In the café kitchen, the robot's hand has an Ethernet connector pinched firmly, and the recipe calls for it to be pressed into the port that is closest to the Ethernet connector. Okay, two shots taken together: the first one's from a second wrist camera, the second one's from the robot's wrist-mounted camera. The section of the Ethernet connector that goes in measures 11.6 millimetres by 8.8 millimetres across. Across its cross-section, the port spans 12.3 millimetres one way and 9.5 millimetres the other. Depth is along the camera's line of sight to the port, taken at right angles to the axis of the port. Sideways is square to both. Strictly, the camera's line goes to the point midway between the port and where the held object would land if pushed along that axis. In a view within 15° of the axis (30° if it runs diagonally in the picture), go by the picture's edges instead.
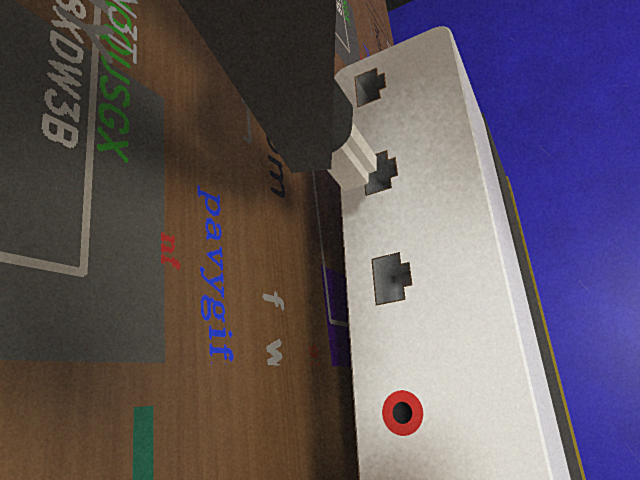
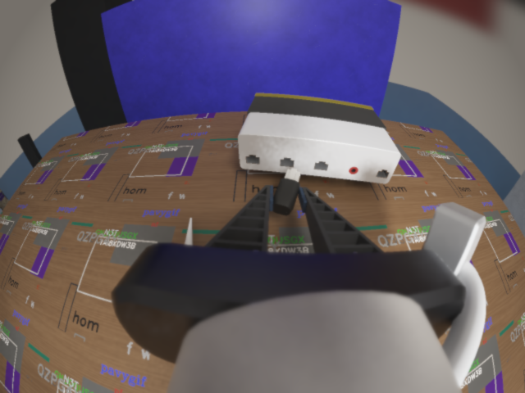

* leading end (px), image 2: [293, 173]
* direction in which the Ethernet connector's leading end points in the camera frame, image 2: [0.33, -0.71, 0.62]
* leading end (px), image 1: [357, 171]
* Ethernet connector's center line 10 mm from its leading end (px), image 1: [338, 145]
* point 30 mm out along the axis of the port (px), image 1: [327, 111]
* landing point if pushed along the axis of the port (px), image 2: [294, 164]
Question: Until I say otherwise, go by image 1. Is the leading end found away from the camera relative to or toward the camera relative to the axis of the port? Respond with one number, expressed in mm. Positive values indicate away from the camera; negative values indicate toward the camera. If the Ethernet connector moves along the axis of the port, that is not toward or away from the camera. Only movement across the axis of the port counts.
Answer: -6
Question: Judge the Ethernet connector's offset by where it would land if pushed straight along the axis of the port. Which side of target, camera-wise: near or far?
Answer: Near.
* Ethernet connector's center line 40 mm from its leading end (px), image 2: [281, 207]
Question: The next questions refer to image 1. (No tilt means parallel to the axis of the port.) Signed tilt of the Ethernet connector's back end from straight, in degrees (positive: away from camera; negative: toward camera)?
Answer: +12°
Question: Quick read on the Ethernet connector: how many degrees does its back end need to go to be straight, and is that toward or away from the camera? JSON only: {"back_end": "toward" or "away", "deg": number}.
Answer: {"back_end": "toward", "deg": 12}
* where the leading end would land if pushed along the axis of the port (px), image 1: [376, 193]
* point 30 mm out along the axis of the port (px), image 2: [285, 184]
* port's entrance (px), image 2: [287, 163]
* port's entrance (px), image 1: [376, 172]
